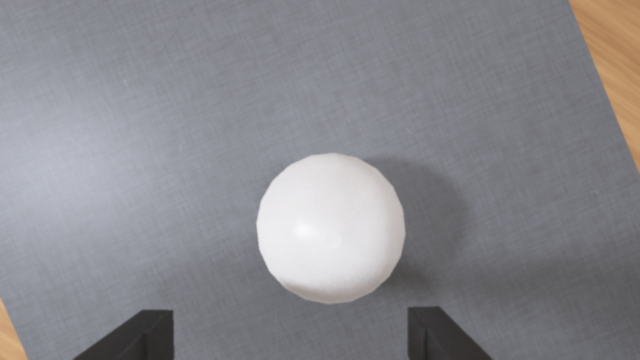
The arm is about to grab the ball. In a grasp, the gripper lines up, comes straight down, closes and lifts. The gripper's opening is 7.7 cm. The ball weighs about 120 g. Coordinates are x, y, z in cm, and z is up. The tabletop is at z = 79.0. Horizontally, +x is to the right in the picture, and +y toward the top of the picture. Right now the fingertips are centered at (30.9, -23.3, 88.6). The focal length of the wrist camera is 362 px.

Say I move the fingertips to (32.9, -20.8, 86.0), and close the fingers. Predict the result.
It slips out as the fingers close.

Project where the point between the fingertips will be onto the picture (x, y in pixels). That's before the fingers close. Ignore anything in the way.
(345, 242)
